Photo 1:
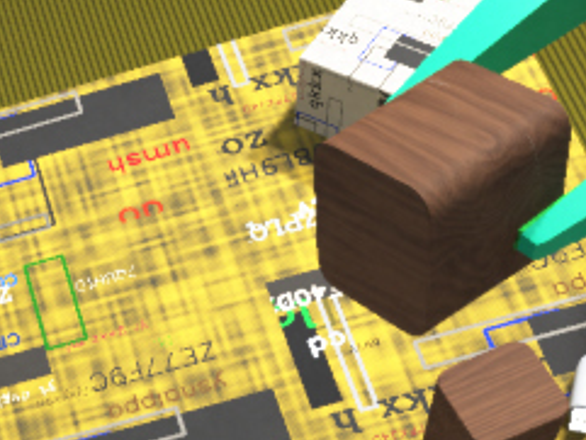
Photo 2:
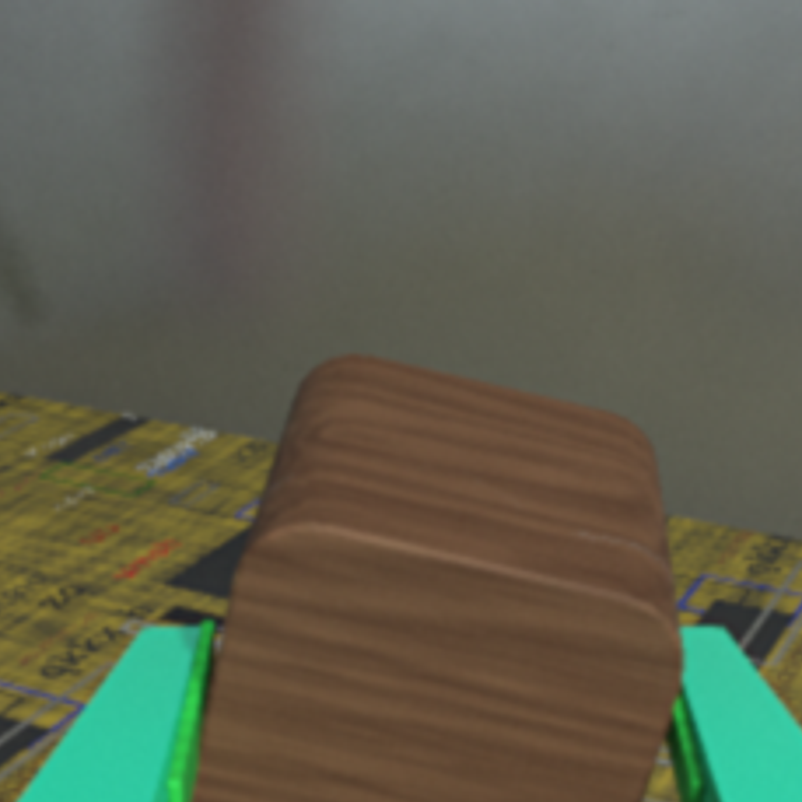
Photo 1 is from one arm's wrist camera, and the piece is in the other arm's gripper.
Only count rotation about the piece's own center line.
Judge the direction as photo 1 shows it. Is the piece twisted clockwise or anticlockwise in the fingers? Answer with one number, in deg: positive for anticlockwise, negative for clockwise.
13
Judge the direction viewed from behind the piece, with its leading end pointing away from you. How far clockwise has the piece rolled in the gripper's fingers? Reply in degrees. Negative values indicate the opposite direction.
13
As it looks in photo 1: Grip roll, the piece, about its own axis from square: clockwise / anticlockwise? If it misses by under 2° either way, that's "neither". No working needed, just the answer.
anticlockwise
